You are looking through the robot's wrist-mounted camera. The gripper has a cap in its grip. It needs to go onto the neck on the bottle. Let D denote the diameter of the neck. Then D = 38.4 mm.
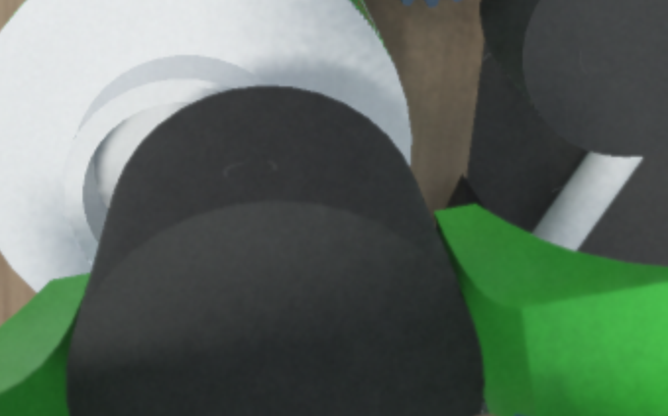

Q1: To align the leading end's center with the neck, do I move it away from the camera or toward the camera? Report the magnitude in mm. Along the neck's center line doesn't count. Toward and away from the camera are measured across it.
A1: away, 3.3 mm
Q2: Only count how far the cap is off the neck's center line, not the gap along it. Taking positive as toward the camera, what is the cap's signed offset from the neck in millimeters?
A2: +3.3 mm
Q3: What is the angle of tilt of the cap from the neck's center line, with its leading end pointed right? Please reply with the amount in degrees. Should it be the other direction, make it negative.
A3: 0
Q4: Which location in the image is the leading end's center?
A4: [266, 233]
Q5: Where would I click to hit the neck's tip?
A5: [184, 197]
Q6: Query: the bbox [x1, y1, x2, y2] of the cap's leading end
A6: [108, 84, 423, 370]
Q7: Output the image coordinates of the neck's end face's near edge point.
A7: [186, 85]
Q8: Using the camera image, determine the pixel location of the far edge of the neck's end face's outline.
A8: [182, 302]
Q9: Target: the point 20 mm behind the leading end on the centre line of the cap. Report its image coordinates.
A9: [271, 322]
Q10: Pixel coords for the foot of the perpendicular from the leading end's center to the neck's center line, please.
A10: [178, 252]
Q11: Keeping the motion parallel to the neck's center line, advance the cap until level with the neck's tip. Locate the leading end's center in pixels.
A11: [263, 180]
